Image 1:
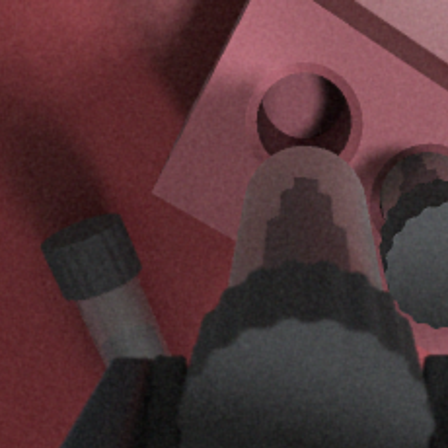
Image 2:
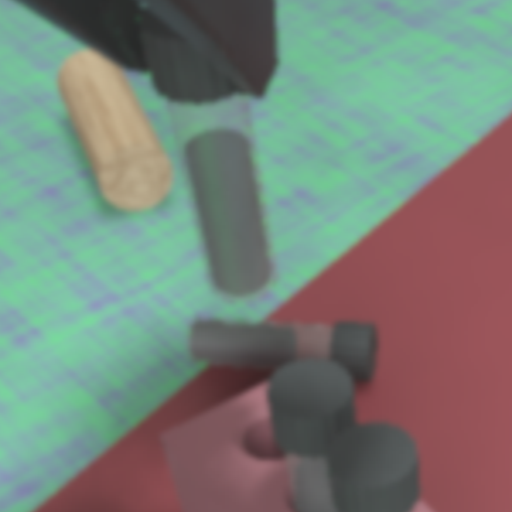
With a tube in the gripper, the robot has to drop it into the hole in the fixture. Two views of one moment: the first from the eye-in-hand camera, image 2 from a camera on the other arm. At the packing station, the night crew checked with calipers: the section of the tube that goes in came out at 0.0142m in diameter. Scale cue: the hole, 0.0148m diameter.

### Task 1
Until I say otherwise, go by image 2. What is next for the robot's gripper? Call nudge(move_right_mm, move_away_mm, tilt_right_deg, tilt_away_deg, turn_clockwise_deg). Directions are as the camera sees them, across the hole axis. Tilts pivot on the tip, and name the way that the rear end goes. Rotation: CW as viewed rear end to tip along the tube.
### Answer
nudge(0.0, 0.0, 0, 0, 0)
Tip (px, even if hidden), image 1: (304,206)
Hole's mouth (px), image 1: (304,125)
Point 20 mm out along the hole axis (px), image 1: (304,157)
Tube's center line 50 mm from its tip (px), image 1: (305,400)
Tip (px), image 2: (243,282)
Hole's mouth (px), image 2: (272,433)
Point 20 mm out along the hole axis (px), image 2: (260,368)
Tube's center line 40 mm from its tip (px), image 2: (207,100)
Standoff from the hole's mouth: 43 mm
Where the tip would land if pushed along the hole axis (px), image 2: (272,433)
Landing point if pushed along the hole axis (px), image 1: (304,125)
